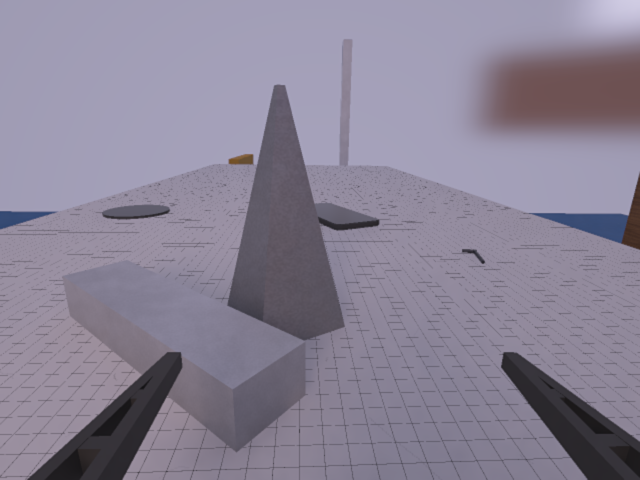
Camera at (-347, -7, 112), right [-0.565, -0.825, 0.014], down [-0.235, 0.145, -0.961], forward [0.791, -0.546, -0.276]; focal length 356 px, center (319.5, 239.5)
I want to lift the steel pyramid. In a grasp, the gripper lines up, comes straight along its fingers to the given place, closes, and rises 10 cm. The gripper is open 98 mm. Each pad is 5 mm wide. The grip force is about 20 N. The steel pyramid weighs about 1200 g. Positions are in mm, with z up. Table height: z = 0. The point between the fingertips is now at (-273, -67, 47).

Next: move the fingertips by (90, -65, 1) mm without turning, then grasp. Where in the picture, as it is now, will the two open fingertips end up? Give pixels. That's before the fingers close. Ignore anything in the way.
(255, 248) and (417, 249)

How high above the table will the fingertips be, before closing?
47 mm

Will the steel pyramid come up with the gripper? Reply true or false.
false

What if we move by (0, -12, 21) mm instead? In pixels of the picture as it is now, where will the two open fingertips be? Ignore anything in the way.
(217, 287) and (533, 289)

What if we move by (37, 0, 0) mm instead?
(157, 311) and (410, 312)
